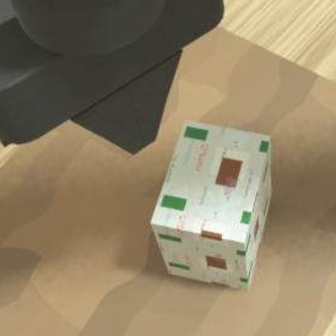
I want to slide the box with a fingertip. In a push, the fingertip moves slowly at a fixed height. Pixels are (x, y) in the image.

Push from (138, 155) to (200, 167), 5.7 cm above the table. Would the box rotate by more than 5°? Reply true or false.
true
